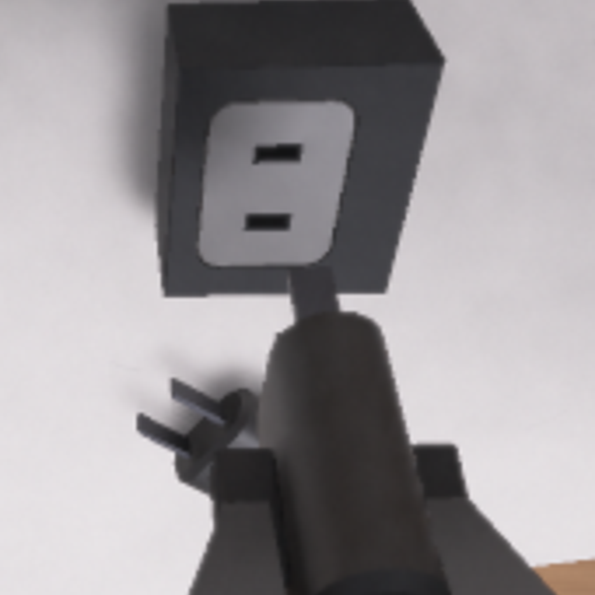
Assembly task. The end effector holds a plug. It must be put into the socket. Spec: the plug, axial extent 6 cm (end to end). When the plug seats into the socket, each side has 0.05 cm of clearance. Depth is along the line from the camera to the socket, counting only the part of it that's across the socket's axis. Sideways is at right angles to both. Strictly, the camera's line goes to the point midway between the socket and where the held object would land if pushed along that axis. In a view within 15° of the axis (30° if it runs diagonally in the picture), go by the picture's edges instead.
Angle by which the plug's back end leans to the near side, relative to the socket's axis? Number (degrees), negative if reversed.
-7
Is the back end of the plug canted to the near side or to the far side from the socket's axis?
far side
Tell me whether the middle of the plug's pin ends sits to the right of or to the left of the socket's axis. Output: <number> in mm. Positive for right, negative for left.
0
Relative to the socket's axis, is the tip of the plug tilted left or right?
right
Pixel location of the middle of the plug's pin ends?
(301,302)
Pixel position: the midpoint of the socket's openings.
(272,188)
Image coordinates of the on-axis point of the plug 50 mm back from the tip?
(354,579)
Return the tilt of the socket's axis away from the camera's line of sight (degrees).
30°
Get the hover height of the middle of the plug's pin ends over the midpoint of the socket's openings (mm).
34 mm
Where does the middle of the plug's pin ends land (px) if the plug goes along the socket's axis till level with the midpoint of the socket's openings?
(271,189)
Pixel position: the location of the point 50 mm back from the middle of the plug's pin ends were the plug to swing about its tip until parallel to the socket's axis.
(366,546)
